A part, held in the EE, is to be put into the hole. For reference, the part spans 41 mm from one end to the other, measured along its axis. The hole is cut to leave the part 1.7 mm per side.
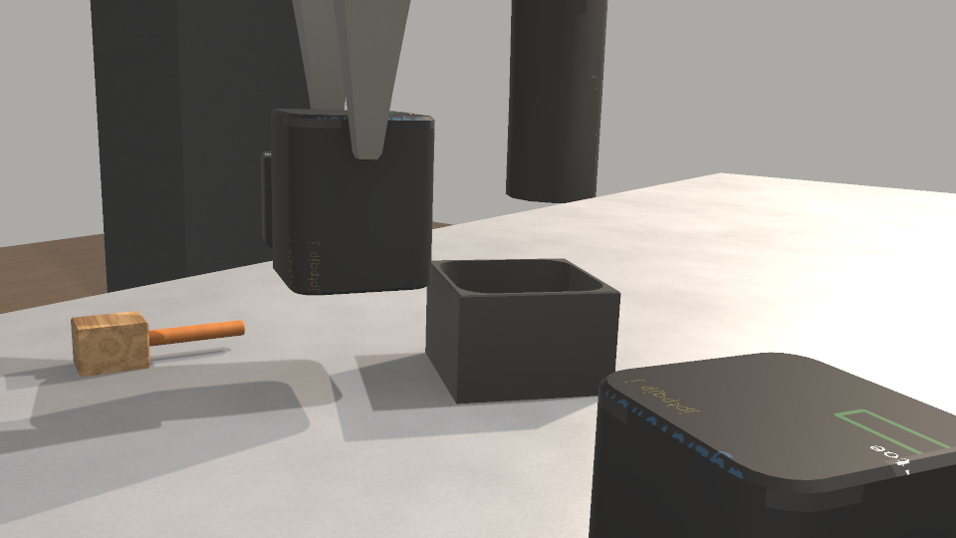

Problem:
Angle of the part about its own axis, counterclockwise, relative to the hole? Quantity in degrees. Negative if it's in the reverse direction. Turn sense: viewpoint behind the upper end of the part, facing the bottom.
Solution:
8
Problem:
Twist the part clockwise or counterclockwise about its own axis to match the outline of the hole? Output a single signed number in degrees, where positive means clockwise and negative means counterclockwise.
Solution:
8
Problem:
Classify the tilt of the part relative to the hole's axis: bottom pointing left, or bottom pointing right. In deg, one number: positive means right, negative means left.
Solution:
0
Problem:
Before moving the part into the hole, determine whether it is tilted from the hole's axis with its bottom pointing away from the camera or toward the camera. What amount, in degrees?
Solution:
0 degrees
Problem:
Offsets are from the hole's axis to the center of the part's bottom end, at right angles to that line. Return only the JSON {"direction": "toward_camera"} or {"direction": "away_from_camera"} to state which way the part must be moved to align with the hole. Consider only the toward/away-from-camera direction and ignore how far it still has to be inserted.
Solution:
{"direction": "away_from_camera"}
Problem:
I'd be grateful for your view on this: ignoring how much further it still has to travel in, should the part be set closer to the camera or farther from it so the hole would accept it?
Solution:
farther
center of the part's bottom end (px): (350, 277)
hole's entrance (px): (518, 274)
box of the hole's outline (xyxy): [433, 259, 613, 294]
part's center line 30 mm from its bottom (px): (350, 158)
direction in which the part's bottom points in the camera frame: [-0.04, 0.98, 0.21]
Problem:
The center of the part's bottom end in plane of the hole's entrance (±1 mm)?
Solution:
yes
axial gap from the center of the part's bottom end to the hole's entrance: 0 mm
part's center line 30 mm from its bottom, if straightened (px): (350, 158)
